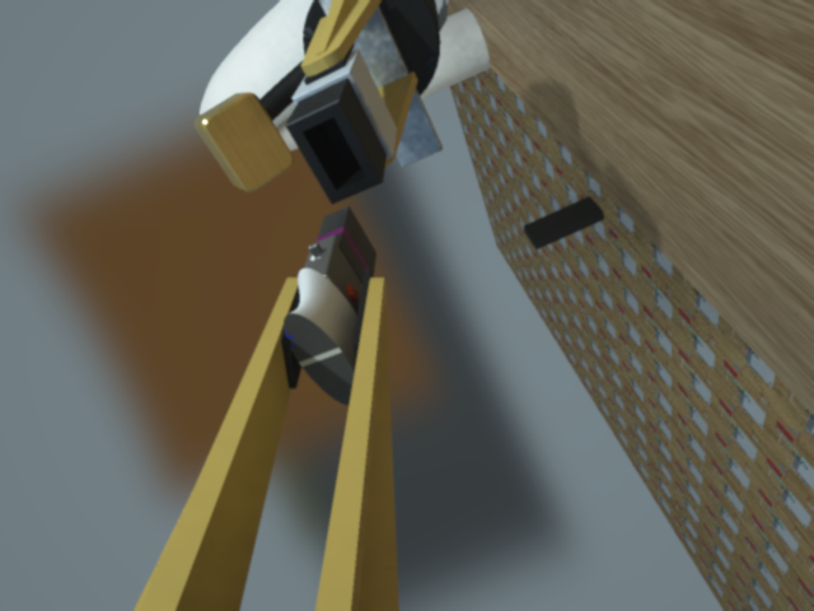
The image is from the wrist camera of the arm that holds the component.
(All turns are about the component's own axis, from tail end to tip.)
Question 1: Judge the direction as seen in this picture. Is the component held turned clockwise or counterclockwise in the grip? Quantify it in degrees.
counterclockwise, 25°
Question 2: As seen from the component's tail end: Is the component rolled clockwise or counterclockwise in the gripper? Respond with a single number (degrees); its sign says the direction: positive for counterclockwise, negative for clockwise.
25
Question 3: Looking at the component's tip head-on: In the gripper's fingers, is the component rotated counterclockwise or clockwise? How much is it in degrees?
clockwise, 25°
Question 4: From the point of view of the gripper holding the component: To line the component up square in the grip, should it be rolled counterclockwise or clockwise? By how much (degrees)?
clockwise, 25°
